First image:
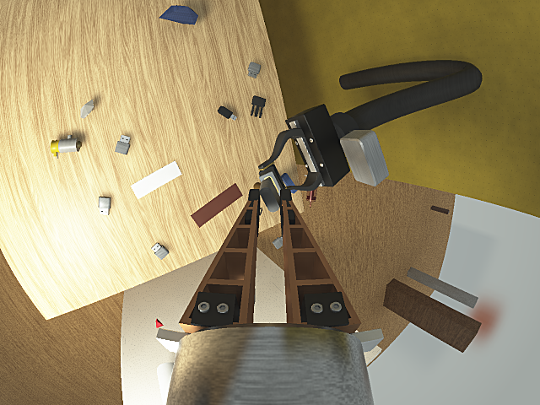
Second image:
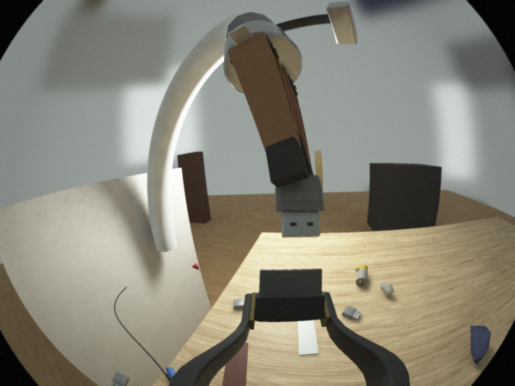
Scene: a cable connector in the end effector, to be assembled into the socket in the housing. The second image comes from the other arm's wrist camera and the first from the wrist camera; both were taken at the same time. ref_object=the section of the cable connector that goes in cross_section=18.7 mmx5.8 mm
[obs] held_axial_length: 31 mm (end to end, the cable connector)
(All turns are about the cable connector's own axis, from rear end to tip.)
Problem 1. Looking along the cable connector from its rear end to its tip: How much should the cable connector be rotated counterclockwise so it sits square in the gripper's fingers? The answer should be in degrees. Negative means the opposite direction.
-26

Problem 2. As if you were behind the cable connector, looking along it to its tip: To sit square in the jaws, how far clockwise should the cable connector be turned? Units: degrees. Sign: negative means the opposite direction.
26

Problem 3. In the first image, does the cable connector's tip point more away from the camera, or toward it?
away

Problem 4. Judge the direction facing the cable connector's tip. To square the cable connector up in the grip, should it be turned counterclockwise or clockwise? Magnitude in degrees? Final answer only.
counterclockwise, 26°

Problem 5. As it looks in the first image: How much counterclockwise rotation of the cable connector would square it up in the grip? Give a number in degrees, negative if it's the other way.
-26
